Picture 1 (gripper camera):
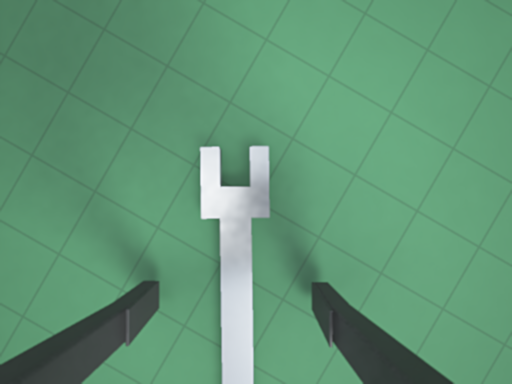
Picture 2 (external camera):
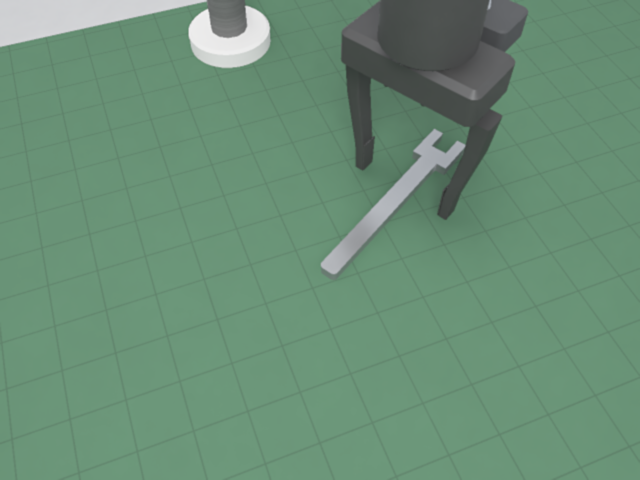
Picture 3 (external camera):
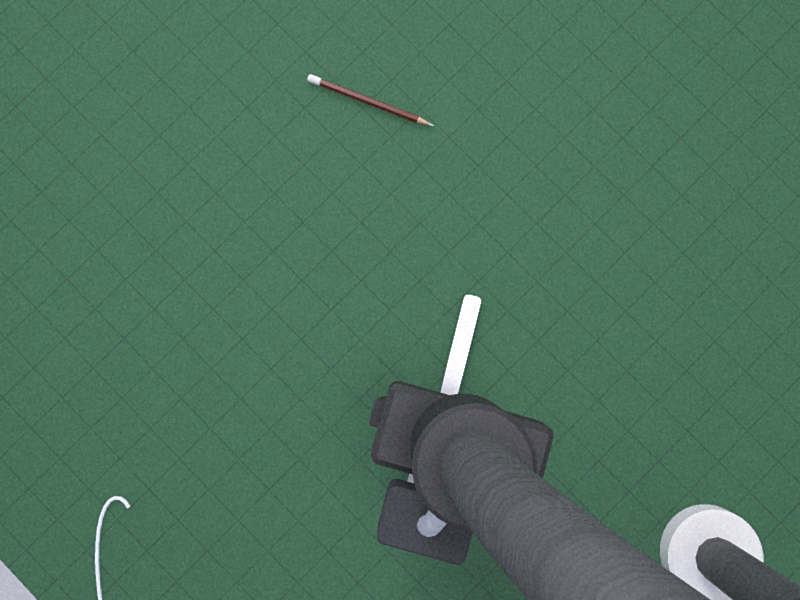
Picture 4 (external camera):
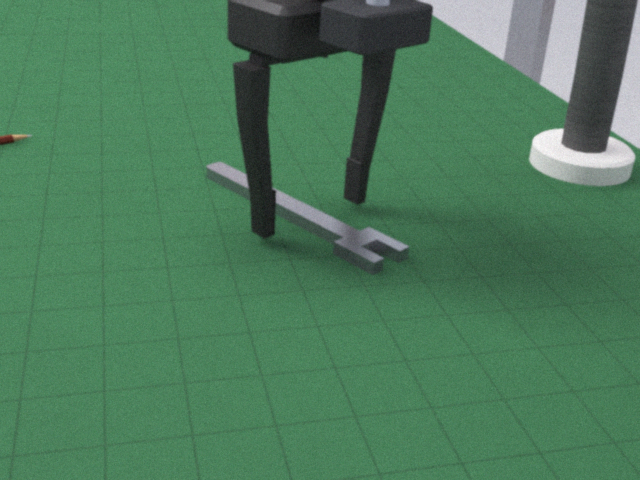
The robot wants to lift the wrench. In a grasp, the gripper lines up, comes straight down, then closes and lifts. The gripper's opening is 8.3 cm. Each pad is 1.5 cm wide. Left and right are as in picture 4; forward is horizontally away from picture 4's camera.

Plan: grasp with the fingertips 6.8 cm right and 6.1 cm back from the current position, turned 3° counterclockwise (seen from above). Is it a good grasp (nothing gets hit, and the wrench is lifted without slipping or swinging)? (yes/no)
no
